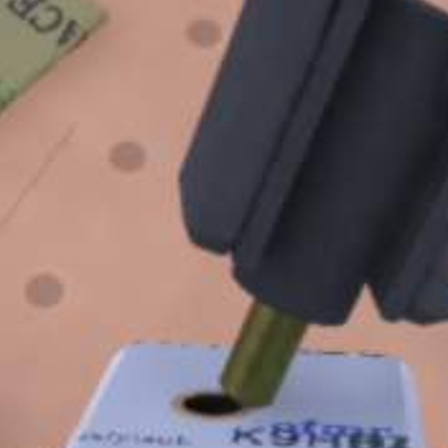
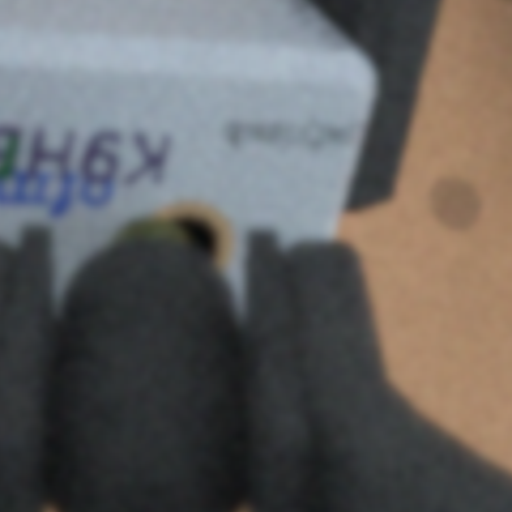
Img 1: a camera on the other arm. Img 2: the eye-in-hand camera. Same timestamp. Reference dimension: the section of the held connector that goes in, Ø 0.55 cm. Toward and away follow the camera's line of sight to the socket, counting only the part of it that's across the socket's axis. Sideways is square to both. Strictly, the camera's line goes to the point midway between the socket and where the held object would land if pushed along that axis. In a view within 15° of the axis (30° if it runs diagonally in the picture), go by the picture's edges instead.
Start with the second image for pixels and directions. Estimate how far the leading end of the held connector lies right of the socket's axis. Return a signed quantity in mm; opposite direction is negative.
-1.6
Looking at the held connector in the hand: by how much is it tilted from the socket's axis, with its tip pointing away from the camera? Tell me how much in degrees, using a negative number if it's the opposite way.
16
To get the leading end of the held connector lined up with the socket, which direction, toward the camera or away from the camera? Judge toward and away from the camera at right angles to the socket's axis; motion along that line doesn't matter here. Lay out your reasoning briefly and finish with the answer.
The second image: tip at (149,249), socket at (179,252)
The first image: tip at (243,397), socket at (212,404)
Let g be the gap along the axis, d the offset away from the second image's camera, and s the offset to the right in the second image
s ≈ -1.6 mm
In the second image it looks -1.3 mm out along the axis: 0.59 g + 0.8 d + 0.01 s = -1.3
In the first image it looks 0.8 mm out along the axis: 0.93 g + 0.3 d - 0.22 s = 0.8
Solving: g = 1.3 mm, d = -2.6 mm
Final answer: Away
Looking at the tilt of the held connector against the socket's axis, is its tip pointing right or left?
Right
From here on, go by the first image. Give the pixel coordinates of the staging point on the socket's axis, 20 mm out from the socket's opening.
(217,189)
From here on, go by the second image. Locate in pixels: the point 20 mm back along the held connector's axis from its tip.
(147,389)
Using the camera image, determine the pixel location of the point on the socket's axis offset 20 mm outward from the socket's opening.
(295,415)
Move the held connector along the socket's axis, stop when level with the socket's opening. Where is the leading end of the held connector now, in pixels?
(143,240)
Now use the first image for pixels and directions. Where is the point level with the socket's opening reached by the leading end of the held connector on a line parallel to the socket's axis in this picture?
(242,409)
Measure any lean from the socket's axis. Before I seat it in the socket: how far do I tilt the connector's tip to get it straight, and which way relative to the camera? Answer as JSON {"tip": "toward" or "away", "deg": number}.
{"tip": "toward", "deg": 5}
